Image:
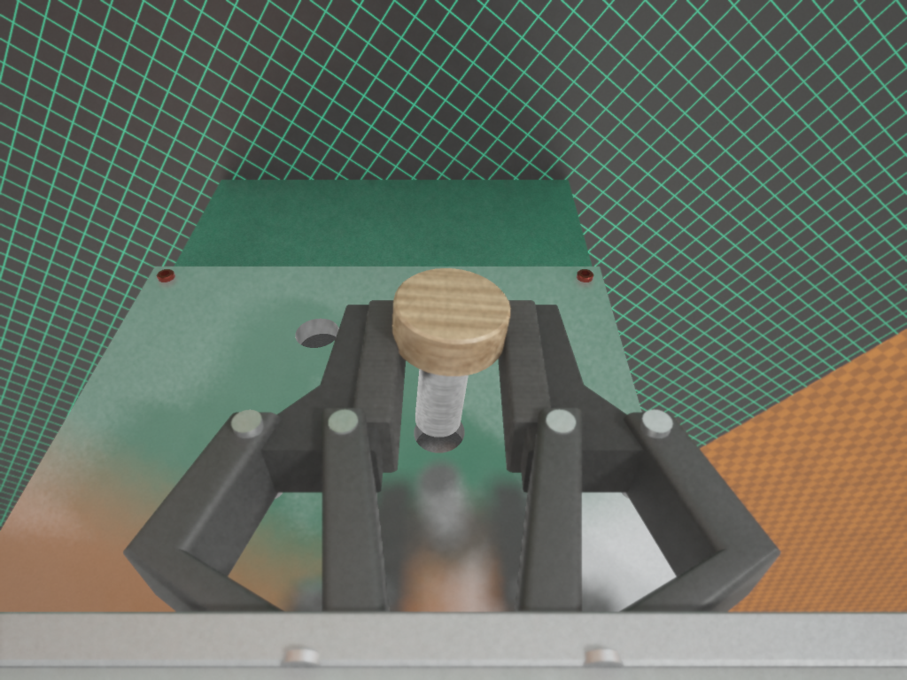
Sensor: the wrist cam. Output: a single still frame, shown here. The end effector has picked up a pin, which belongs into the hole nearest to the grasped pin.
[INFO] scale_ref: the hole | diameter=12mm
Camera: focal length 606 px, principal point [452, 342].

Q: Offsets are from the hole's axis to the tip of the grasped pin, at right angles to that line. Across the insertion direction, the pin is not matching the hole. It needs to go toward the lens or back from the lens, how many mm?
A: Back from the lens, 5.4 mm.

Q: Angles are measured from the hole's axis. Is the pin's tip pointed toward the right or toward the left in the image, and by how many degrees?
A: Toward the left, 6°

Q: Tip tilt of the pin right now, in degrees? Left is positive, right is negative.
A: +6°

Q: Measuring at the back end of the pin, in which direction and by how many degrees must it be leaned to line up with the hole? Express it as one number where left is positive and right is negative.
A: +6°
